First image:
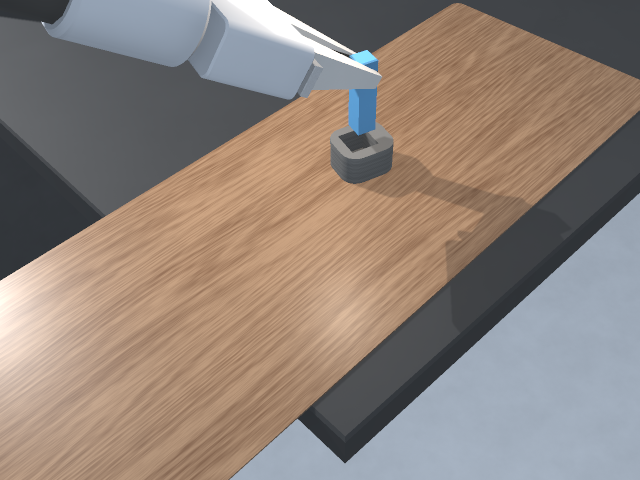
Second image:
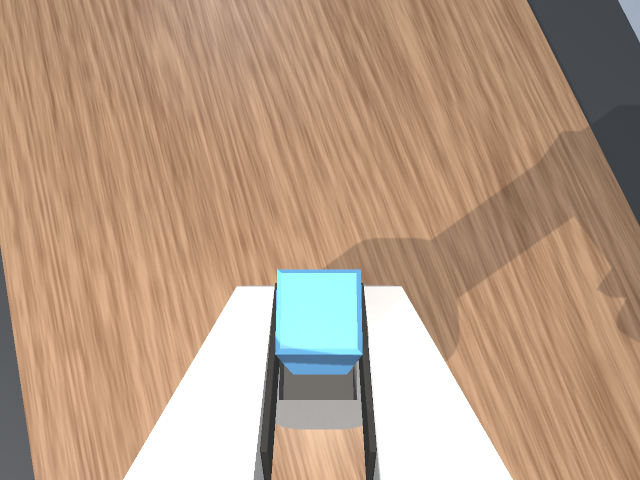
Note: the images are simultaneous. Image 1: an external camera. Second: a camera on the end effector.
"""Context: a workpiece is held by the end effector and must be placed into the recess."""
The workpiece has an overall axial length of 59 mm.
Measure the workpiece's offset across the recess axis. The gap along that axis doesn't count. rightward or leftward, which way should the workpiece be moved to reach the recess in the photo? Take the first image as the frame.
leftward
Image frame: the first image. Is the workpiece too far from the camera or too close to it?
Too far from the camera, by 0.9 mm.
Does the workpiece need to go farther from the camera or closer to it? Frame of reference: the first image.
Closer to the camera, by 0.9 mm.
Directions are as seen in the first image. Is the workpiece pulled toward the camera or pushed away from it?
pushed
